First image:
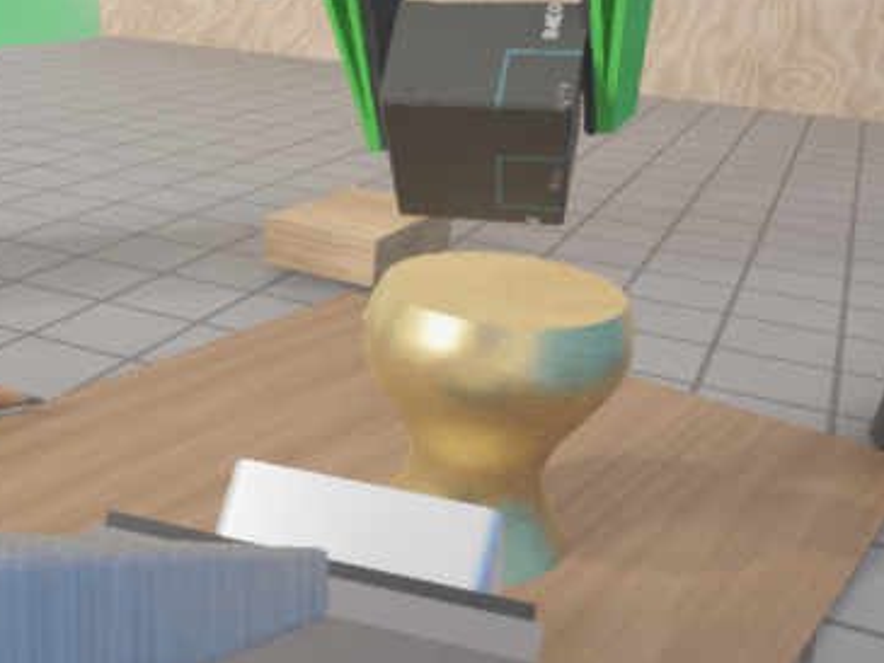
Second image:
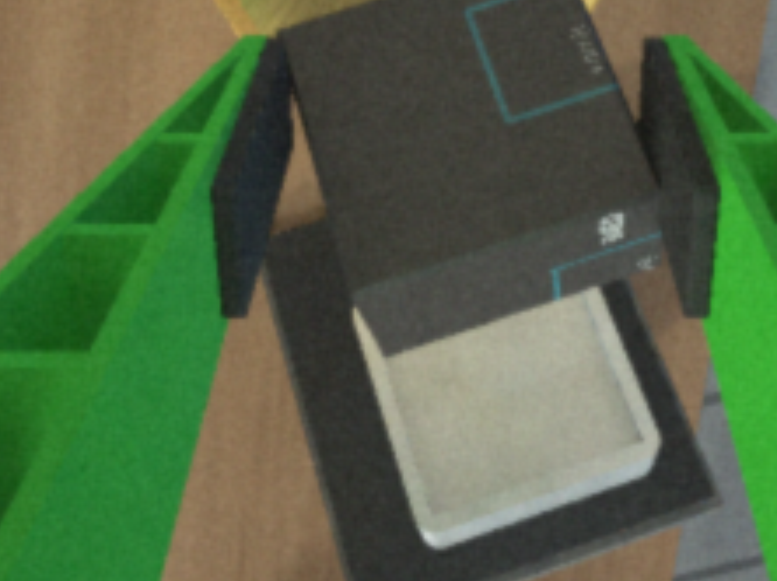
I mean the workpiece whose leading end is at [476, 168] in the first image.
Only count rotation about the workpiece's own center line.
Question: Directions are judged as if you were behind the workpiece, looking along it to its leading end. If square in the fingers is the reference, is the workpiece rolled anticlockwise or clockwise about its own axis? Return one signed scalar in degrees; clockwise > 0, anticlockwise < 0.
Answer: -18
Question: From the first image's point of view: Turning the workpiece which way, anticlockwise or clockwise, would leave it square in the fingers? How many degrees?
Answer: 18 degrees anticlockwise
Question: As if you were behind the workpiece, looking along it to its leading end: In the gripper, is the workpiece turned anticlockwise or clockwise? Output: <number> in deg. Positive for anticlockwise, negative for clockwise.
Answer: 18
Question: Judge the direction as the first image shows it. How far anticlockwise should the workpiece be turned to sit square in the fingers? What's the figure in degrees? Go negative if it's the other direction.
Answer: 18
